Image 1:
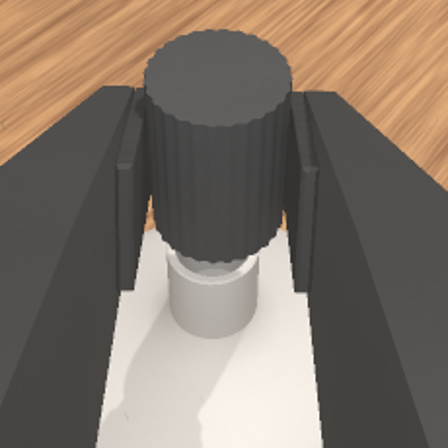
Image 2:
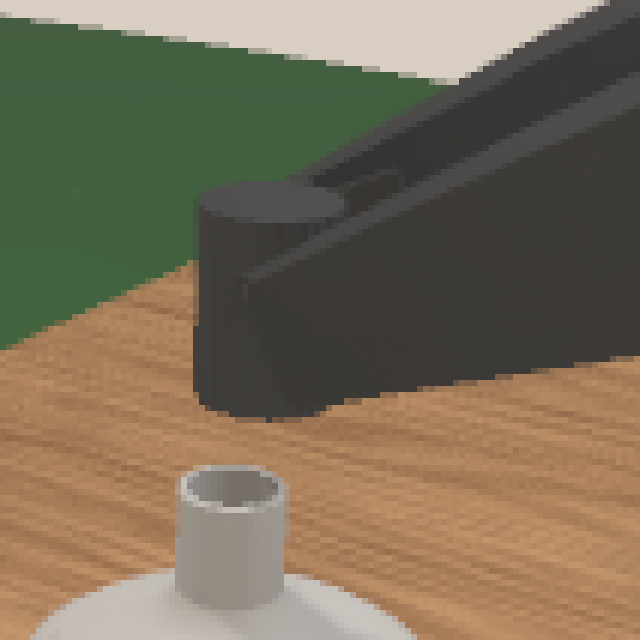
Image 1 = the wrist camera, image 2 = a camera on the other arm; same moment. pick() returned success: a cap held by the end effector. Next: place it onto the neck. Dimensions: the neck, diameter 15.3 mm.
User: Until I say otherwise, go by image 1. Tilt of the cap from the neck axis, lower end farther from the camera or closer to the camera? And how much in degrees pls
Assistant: 0 degrees

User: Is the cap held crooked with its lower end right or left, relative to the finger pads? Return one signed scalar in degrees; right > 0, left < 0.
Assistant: 1

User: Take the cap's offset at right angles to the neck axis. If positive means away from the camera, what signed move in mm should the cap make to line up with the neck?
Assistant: +4.3 mm

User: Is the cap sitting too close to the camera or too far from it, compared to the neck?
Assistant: Too close
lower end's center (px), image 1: (218, 210)
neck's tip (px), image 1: (213, 245)
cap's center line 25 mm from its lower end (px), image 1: (218, 87)
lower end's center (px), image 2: (265, 392)
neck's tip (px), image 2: (232, 486)
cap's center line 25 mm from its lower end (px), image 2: (271, 217)
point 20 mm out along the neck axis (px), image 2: (236, 351)
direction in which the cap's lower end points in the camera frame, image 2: [0.01, 0.87, 0.50]
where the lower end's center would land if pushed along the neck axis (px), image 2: (262, 483)
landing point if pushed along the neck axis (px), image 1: (218, 266)
